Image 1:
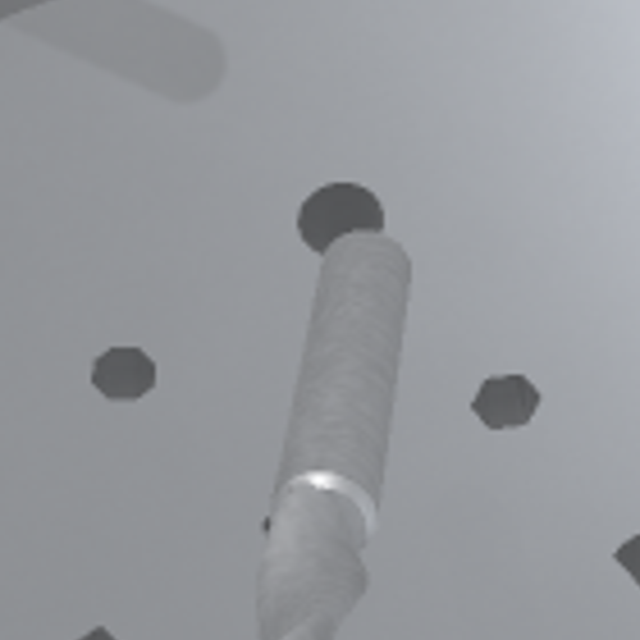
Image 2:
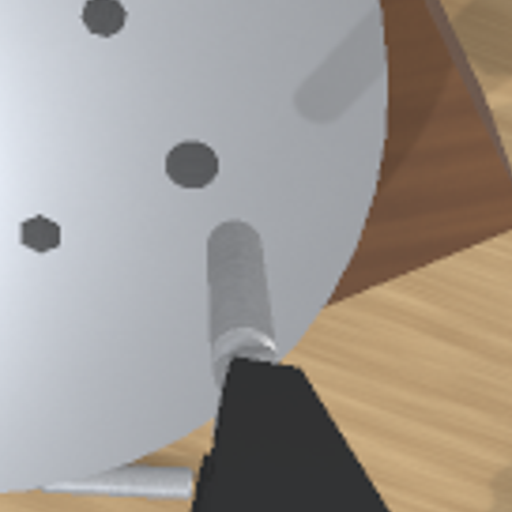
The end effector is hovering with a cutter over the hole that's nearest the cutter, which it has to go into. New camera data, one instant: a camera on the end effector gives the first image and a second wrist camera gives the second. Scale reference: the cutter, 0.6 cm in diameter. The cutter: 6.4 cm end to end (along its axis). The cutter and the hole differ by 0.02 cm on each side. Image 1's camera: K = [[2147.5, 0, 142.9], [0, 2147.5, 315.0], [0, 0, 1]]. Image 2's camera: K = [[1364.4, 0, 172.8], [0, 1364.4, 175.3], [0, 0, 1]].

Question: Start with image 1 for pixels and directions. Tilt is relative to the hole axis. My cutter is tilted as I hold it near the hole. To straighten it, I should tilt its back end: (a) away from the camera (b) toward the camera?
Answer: a
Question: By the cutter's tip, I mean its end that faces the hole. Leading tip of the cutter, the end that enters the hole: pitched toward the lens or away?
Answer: Away
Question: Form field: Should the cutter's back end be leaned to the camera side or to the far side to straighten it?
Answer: The back end should be leaned 2° to the far side.
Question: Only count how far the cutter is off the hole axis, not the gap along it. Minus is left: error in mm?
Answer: 1 mm
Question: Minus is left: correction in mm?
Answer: -1 mm
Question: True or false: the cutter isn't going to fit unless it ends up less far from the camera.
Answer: False
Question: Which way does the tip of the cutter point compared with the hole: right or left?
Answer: Right
